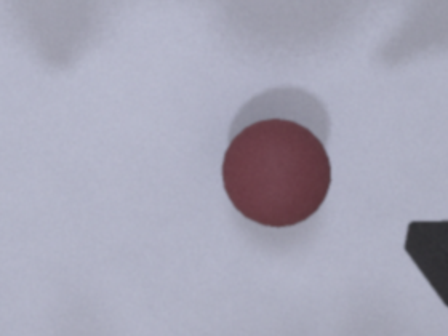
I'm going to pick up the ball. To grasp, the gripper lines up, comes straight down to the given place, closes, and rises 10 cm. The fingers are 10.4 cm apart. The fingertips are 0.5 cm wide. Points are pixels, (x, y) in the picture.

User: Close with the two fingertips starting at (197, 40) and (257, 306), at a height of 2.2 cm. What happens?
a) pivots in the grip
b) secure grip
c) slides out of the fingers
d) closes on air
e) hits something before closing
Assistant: c
